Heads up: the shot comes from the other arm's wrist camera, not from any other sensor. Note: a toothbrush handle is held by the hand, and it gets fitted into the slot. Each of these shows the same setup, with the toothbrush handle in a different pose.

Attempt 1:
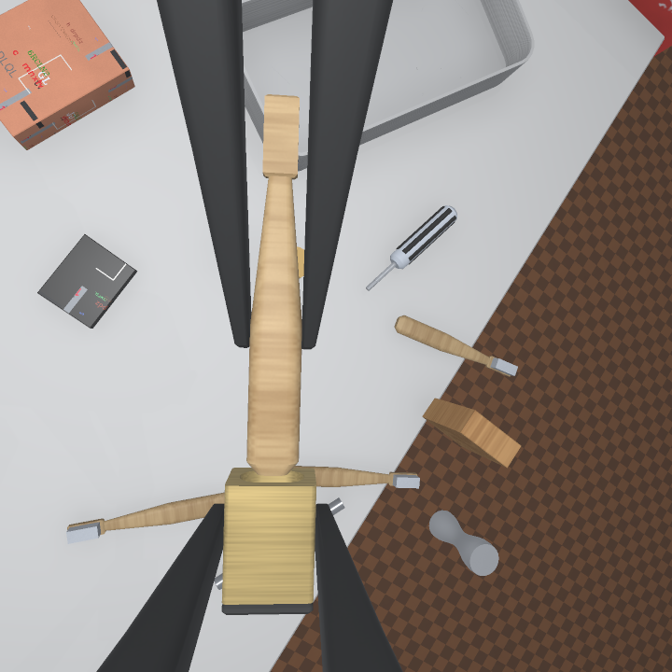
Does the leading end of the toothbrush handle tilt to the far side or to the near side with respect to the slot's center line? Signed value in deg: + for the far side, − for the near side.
0
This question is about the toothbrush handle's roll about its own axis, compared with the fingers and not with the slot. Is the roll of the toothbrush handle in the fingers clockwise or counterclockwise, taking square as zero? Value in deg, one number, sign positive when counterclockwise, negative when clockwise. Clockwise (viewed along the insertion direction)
0
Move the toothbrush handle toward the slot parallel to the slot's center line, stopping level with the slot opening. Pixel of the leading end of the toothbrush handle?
[272, 476]
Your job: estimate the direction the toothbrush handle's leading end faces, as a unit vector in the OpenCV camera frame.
[-0.03, 1.00, 0.01]

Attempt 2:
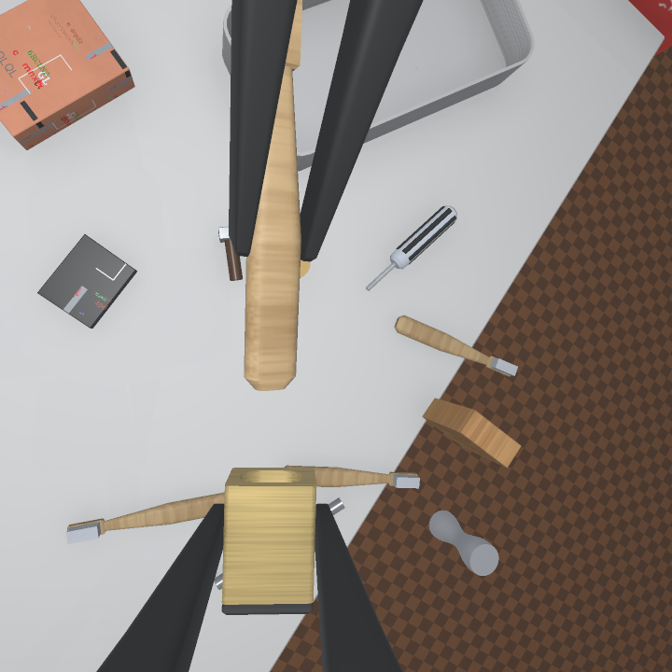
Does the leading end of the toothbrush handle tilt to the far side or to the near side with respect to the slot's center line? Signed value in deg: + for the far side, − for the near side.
10
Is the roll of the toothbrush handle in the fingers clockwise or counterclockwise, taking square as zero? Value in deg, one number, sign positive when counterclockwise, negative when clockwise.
0
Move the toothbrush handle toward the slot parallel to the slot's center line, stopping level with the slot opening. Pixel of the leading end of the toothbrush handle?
[267, 477]
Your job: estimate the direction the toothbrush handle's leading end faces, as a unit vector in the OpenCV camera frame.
[-0.05, 0.98, 0.19]
